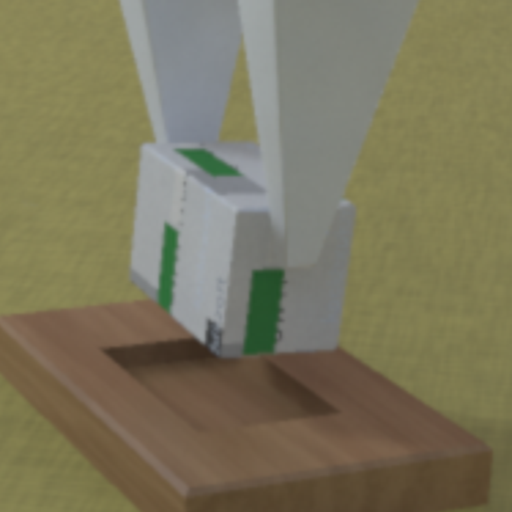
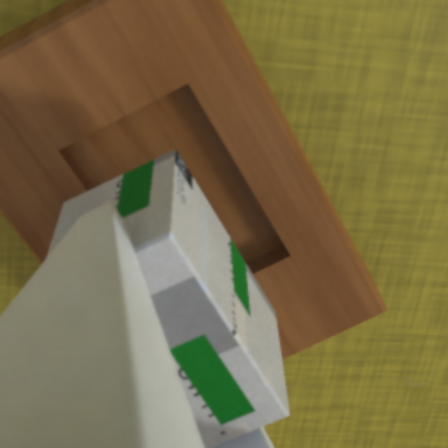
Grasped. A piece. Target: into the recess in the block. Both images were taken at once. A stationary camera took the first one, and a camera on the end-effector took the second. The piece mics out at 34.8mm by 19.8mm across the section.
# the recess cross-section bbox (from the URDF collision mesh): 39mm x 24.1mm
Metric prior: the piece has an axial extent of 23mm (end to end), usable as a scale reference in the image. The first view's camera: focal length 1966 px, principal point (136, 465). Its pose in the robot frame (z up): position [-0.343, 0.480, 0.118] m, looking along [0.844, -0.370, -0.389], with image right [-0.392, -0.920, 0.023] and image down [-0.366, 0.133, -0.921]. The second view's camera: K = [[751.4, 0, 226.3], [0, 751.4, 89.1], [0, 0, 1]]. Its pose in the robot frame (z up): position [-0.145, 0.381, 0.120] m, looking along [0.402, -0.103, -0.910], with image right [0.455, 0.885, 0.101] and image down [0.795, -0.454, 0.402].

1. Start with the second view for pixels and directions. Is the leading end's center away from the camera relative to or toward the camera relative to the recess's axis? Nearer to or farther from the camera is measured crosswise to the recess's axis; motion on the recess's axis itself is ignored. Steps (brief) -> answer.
The second view: leading end at (173, 257), recess at (180, 205)
The first view: leading end at (229, 315), recess at (216, 379)
Let g be the gap along the axis, d the offset away from the second view's camera, and s the offset to the right in the second view
s ≈ -1.7 mm
In the second view it looks 8.1 mm out along the axis: 0.54 g + 0.84 d + 0.01 s = 8.1
In the first view it looks 10.1 mm out along the axis: 0.94 g + 0.35 d = 10.1
Solving: g = 9.4 mm, d = 3.6 mm
Answer: Away
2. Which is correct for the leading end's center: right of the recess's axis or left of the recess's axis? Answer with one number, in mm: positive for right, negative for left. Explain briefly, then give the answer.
Leading end at (173, 257), recess at (180, 205)
Gap along the axis ≈ 9.5 mm
Pushed straight in, it lands at (171, 224)
Its miss has a component of 10.0 px left
Scale that way ≈ 5.81 px/mm
Offset = 10.0 / 5.81 = 1.7 mm
Answer: -1.7
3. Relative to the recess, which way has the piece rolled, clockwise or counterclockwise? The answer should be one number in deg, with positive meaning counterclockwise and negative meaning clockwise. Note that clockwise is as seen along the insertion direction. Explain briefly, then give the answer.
Across its leading end, its midline runs from (123, 280) to (225, 233)
Matched to the recess, that would run from (123, 280) to (225, 233)
So it's rolled about 0°
Answer: 0
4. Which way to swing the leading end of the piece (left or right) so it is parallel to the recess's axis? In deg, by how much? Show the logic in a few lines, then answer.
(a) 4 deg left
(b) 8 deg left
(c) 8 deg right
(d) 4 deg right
Leading end at (173, 257)
20 mm back along its center line: (169, 343)
If it were straight, that would be at (179, 345)
The difference has a component of 9.7 px left
At about 7.29 px/mm, that's 9.7 / 7.29 = 1.3 mm
Its rear end leans asin(1.3 / 20) = 4° that way, so its leading end points right
Answer: a
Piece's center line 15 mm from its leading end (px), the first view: (239, 223)
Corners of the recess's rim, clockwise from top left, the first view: (99, 348), (231, 332), (342, 412), (198, 433)
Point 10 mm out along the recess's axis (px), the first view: (218, 319)
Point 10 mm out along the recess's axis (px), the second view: (183, 239)
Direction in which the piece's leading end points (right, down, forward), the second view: [-0.03, -0.39, 0.92]
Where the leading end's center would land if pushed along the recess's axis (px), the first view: (226, 372)
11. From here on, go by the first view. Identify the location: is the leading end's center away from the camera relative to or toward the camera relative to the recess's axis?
Away
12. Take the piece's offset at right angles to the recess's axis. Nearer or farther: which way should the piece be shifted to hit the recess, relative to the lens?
Nearer
